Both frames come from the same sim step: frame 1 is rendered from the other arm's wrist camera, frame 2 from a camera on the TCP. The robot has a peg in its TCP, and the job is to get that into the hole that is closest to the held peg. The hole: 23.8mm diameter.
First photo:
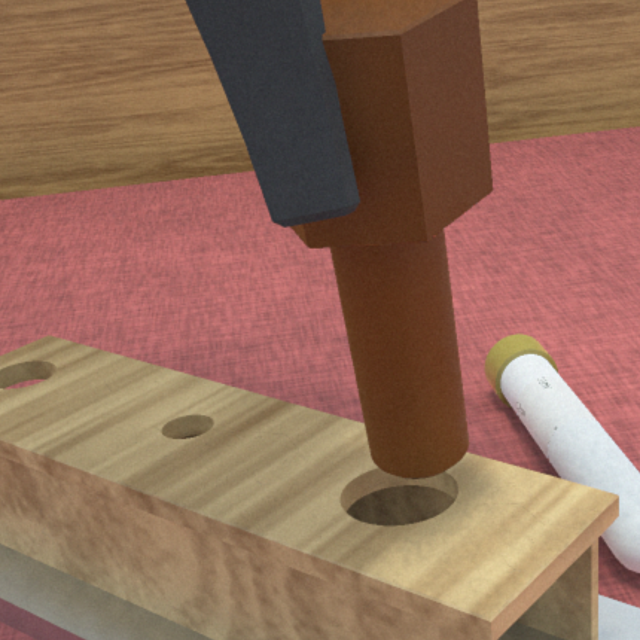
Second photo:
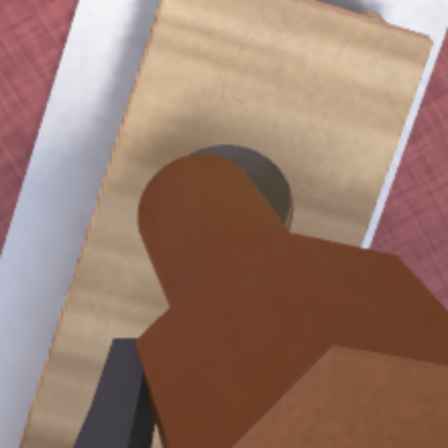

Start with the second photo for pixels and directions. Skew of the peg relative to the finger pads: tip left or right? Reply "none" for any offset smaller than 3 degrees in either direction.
Left

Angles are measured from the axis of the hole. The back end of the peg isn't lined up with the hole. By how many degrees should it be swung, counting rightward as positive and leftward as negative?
-9.5°

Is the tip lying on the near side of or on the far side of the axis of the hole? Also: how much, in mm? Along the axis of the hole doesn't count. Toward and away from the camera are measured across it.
4.0 mm to the near side

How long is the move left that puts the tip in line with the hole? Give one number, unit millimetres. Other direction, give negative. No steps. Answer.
-4.6

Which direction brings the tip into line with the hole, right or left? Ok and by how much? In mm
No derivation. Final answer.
4.6 mm right

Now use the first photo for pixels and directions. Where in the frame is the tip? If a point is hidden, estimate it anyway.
(420, 453)

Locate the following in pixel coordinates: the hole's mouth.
(399, 493)

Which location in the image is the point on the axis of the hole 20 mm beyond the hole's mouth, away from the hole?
(389, 403)

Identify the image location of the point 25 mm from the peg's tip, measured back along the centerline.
(404, 347)

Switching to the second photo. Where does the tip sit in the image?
(195, 208)

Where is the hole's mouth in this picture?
(224, 211)

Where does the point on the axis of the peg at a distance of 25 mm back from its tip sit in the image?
(230, 268)

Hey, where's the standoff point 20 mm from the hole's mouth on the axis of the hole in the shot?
(231, 260)

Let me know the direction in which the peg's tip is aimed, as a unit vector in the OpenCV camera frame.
[-0.29, -0.17, 0.94]

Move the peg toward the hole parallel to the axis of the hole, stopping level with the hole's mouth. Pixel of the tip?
(194, 193)

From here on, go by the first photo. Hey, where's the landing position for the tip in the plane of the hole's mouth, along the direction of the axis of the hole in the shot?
(423, 482)

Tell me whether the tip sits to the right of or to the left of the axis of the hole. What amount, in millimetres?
5.1 mm right

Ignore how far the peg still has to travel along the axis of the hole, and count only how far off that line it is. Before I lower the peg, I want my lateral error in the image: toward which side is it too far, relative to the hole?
The right.
